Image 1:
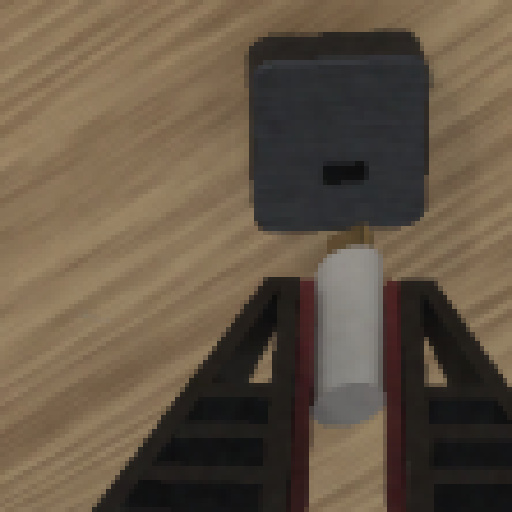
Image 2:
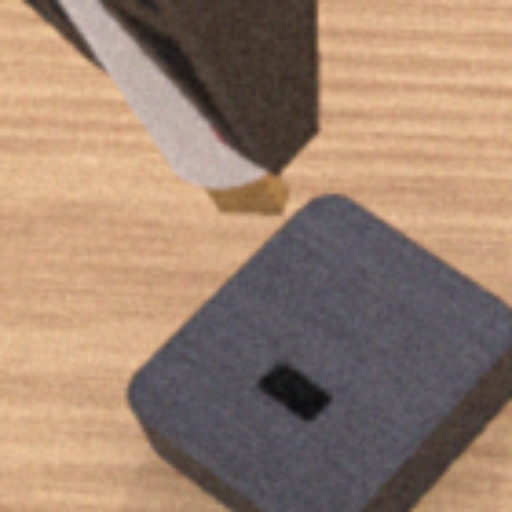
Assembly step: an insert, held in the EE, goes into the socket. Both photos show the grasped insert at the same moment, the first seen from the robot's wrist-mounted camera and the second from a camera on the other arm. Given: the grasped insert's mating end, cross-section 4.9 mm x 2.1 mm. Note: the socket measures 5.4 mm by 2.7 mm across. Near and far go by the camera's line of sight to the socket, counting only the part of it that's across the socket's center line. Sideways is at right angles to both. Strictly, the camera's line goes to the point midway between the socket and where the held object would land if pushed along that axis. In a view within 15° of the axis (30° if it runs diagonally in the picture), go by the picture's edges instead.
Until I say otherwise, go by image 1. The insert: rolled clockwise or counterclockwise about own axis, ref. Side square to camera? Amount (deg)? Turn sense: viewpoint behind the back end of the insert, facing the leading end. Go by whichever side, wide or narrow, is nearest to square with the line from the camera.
Unclear from this view: somewhere between 2° counterclockwise and 33° counterclockwise. A closer look or another angle would help.
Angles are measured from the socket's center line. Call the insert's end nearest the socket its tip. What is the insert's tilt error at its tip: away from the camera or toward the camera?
The tip is off by 3° toward the camera.
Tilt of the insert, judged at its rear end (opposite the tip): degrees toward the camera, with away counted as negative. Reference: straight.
-3°
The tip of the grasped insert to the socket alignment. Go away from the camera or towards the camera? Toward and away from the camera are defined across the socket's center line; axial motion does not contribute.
away
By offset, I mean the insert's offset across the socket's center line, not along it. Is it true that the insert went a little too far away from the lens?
No
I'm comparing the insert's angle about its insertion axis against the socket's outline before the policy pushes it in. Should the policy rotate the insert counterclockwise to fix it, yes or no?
No.
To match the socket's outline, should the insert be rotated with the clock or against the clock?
with
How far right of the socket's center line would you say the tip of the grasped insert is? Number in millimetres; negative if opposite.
-1
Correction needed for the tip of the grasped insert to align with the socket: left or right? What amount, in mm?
right, 1 mm
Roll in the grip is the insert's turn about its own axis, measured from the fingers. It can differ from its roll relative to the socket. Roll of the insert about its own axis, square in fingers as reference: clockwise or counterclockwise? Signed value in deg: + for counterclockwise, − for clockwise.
29
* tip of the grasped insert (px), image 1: (350, 236)
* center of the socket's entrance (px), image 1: (344, 174)
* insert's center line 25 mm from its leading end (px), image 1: (348, 386)
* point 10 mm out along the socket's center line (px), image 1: (354, 216)
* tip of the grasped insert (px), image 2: (255, 201)
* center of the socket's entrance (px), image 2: (294, 390)
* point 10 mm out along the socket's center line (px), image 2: (267, 323)
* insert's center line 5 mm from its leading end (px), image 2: (229, 160)
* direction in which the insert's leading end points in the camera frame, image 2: [0.16, 0.54, 0.83]
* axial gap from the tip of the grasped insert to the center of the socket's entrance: 20 mm
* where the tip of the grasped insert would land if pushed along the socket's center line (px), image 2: (310, 347)
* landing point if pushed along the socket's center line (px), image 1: (331, 150)
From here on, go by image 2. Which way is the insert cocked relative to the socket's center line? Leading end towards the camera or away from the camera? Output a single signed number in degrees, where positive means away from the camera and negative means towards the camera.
-4
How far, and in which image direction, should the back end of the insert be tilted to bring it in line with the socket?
7° to the right
